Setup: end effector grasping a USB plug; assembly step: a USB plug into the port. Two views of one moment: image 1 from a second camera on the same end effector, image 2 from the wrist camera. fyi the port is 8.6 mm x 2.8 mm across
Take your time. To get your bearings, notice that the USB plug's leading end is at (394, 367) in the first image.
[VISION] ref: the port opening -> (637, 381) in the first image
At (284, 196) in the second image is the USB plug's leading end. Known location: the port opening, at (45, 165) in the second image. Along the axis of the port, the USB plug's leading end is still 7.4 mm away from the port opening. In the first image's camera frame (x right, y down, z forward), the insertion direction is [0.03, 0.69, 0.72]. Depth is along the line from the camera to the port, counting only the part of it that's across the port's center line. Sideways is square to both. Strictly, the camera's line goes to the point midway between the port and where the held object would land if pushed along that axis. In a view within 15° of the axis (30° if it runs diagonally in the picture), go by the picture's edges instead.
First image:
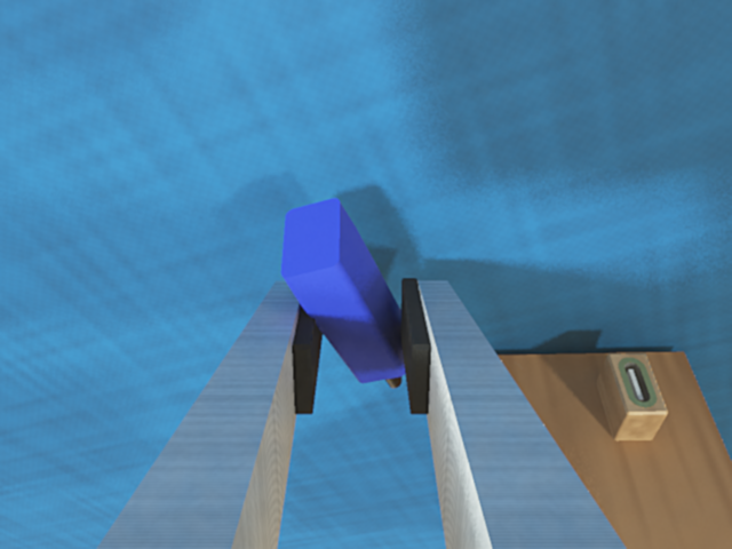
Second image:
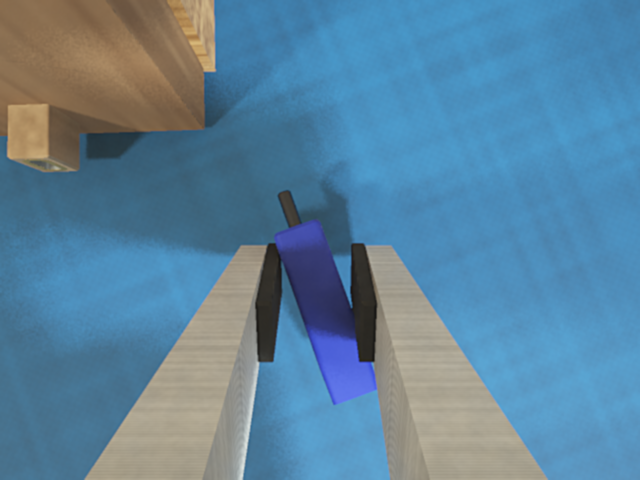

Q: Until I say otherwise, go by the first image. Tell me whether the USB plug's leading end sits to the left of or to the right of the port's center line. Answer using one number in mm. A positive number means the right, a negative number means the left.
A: -41
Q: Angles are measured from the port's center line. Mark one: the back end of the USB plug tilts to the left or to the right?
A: left
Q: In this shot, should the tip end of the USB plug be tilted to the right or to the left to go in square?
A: It should be tilted to the left.
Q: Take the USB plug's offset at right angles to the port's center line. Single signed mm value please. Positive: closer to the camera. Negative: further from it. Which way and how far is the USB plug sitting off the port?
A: 17
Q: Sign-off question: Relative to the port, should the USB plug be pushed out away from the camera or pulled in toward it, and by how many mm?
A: Out away from the camera, 17 mm
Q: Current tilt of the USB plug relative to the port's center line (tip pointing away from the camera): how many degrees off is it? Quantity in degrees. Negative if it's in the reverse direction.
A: 11.6
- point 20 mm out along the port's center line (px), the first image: (671, 311)
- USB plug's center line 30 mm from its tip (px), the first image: (330, 267)
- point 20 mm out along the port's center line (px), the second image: (45, 273)
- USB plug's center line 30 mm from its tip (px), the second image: (341, 354)
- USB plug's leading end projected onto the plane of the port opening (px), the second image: (283, 156)
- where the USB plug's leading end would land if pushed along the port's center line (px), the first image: (394, 391)
